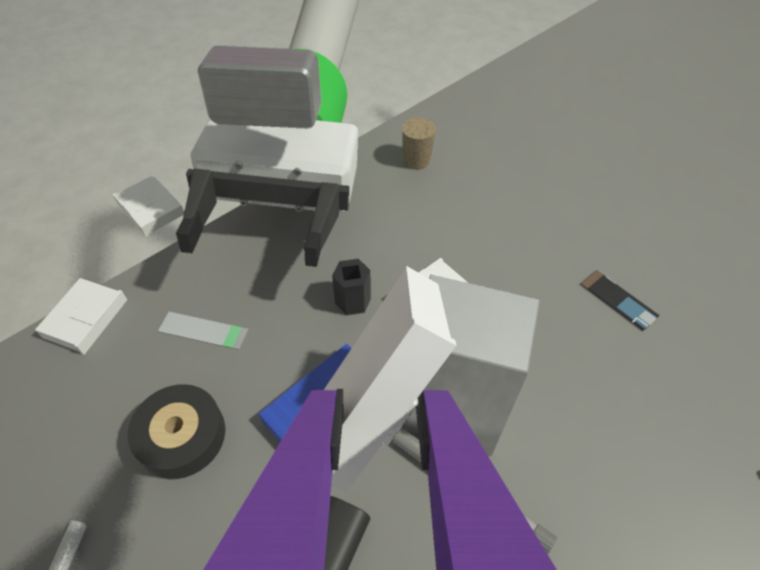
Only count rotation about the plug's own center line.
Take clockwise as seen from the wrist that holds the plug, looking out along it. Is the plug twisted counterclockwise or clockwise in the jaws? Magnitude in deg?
clockwise, 31°
